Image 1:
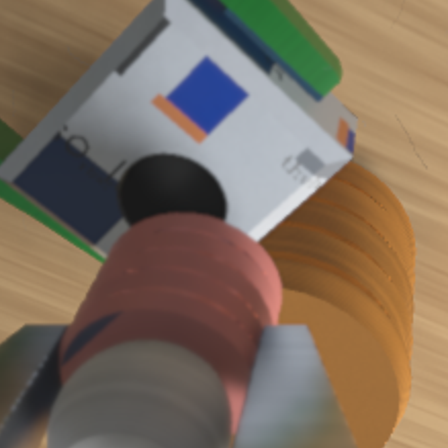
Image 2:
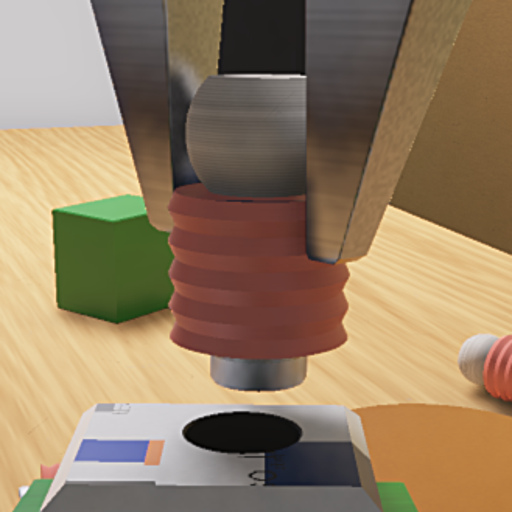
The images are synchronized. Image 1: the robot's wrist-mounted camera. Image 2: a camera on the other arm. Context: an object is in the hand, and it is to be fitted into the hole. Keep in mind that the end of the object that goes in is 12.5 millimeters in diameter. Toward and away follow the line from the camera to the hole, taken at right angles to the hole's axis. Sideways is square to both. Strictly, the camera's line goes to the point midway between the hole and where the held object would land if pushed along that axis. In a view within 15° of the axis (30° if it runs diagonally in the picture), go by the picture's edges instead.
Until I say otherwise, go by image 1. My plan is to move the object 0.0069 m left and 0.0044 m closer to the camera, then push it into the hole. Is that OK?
Yes. It's already straight, so go ahead.
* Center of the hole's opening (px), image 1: [172, 203]
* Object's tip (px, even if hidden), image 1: [202, 265]
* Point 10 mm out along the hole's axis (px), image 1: [152, 241]
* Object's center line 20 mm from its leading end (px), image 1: [167, 361]
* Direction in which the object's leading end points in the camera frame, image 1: [-0.01, -0.51, 0.86]
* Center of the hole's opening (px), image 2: [242, 431]
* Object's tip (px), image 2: [258, 378]
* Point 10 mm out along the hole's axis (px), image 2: [242, 354]
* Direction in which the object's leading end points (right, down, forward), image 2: [-0.01, 0.96, 0.29]
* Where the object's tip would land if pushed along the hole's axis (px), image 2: [258, 410]
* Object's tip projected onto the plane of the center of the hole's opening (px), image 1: [208, 248]
